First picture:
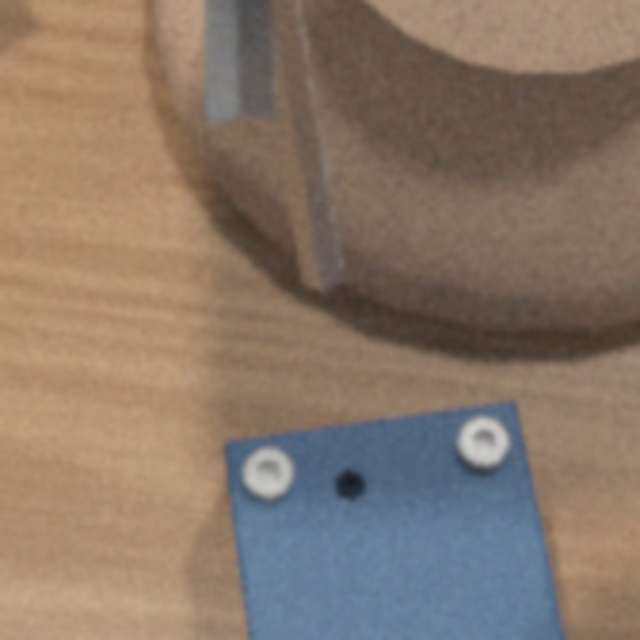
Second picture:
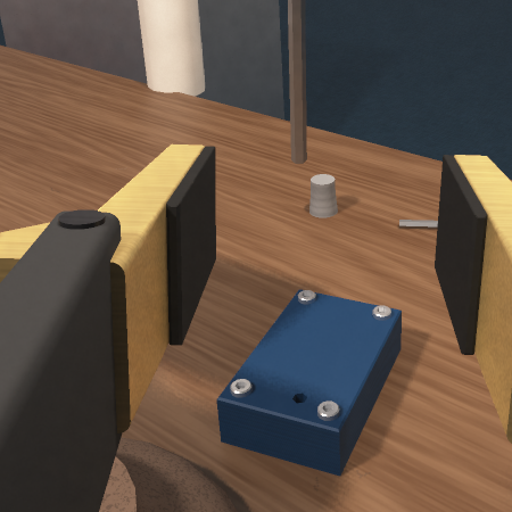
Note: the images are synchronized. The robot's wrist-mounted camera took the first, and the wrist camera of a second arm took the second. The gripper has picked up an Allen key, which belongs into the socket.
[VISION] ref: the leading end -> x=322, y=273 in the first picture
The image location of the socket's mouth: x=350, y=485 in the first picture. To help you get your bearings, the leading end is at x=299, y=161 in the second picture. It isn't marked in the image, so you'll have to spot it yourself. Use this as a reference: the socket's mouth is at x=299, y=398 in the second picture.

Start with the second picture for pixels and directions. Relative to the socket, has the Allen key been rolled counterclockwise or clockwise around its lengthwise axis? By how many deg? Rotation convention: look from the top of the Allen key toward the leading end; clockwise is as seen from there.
Hard to tell from this view: somewhere between 21° clockwise and 8° counterclockwise. A closer look or another angle would help.

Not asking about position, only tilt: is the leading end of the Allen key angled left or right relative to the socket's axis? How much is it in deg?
1° left

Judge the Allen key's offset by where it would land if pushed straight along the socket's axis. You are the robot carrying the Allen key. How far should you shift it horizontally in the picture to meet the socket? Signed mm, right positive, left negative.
-3 mm

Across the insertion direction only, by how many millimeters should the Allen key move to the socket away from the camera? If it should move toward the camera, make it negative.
+2 mm

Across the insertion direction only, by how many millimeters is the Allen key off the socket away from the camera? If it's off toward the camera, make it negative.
-2 mm

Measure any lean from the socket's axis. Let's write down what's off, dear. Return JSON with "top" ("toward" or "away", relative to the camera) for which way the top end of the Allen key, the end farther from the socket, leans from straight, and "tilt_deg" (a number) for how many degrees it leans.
{"top": "toward", "tilt_deg": 6}

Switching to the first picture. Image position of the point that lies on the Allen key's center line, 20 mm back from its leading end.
x=303, y=170

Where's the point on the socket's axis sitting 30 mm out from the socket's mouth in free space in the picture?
x=352, y=421

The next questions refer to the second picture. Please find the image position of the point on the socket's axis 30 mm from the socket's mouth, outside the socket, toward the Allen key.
x=295, y=314

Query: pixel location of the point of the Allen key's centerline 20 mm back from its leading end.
x=297, y=88

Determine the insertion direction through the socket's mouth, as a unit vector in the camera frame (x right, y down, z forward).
[0.01, 0.91, 0.41]

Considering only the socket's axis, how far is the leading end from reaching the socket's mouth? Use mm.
78 mm

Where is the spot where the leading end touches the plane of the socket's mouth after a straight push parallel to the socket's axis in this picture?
x=309, y=401

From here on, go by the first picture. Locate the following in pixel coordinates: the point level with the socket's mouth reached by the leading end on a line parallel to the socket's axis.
x=325, y=485

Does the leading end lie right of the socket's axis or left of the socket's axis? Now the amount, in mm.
3 mm left

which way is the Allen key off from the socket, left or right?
left
